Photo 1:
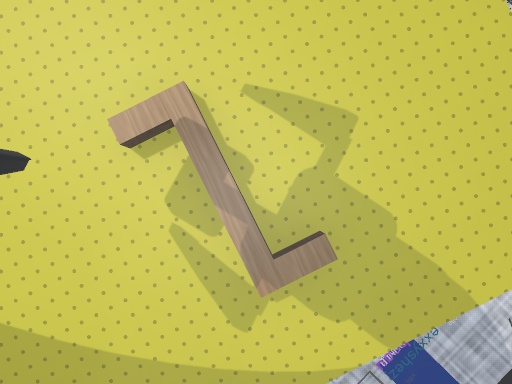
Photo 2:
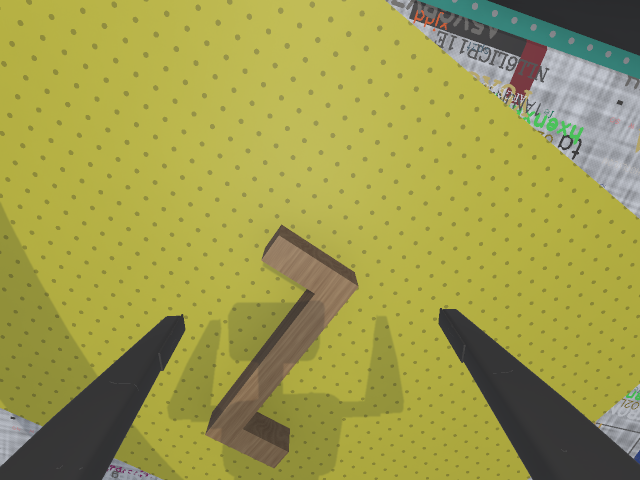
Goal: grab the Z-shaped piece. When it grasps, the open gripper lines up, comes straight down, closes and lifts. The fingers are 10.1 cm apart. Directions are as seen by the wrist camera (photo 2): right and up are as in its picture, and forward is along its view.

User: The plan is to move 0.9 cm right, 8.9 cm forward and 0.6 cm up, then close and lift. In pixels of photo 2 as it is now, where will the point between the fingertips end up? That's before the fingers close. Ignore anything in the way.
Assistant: [329, 279]

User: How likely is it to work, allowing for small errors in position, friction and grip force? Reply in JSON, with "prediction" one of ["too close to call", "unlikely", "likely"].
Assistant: {"prediction": "likely"}
